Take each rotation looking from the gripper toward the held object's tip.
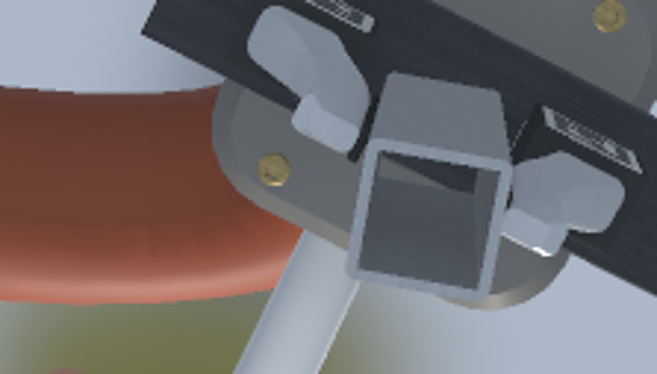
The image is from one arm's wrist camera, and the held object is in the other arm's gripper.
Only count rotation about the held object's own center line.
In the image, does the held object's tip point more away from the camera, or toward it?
Toward
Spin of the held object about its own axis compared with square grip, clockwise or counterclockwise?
Clockwise
